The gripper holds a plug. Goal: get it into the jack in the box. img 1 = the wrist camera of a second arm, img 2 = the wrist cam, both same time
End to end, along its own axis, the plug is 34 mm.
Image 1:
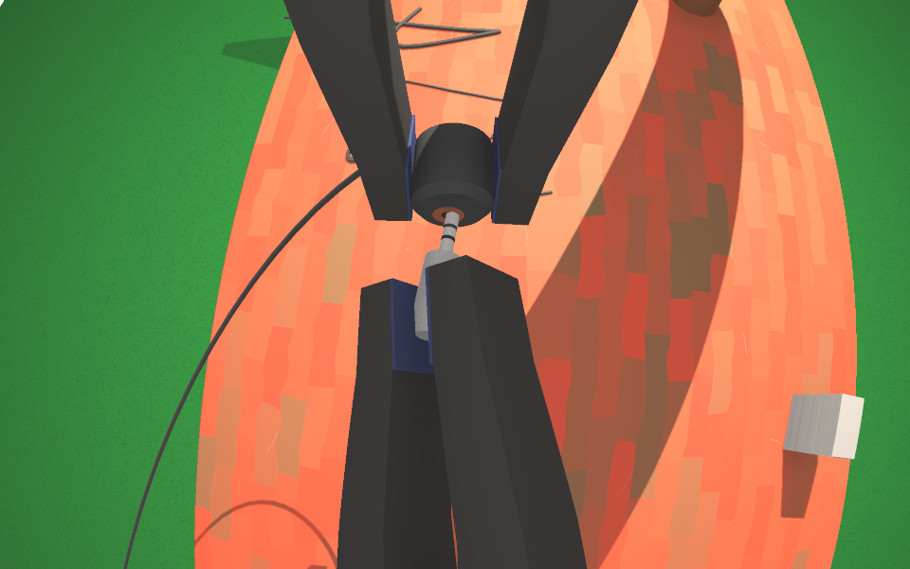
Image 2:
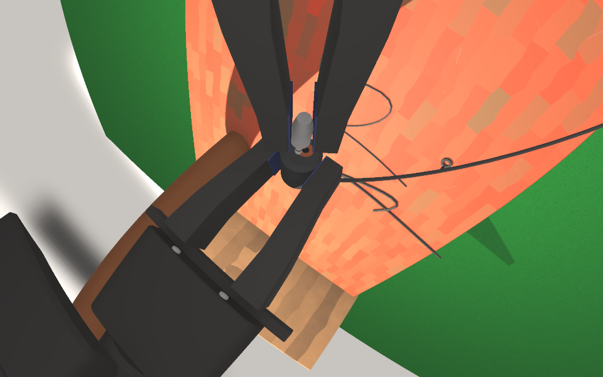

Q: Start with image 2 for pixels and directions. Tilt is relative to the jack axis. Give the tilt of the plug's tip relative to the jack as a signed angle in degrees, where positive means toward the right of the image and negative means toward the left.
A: -3°

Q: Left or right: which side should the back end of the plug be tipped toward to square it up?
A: Left

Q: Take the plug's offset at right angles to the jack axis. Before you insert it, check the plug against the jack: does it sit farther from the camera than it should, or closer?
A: Closer

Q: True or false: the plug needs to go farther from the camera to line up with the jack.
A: True

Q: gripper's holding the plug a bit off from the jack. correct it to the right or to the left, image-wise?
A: to the right

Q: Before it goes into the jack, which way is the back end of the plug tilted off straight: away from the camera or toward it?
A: The back end is tilted 10° toward the camera.
